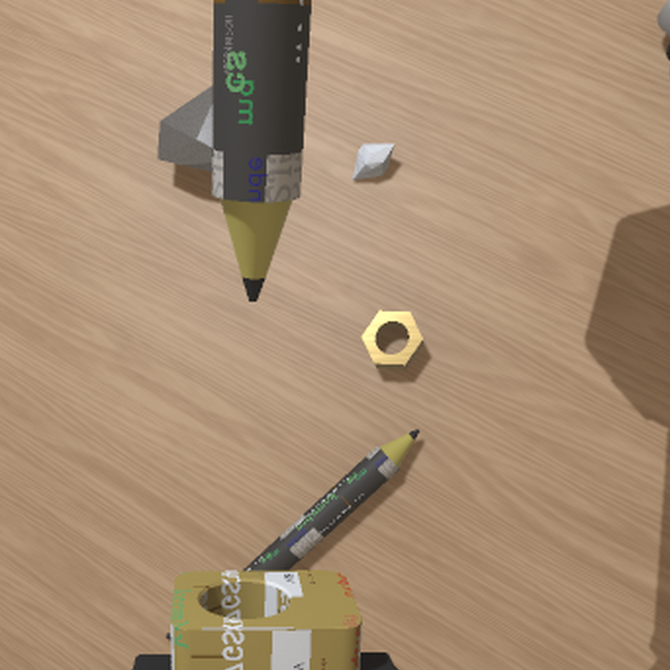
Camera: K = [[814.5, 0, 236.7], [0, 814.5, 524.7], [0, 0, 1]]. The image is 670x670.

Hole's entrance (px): (245,597)
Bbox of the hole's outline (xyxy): [200, 579, 290, 617]
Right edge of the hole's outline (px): (290,598)
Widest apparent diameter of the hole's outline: 89 px
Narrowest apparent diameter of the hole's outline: 38 px
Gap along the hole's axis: 66.1 mm
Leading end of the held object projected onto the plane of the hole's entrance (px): (250,607)
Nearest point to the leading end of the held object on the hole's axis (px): (247,298)
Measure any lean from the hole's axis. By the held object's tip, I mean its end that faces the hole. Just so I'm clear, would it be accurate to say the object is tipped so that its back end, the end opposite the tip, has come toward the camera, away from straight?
Yes
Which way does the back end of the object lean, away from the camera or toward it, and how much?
Toward the camera, 11 degrees.
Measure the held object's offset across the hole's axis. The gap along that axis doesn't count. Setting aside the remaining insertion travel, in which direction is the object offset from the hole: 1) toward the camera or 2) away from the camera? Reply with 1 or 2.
1
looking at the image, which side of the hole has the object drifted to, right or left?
right
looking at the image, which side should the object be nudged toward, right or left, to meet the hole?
left
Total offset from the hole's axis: 5.4 mm
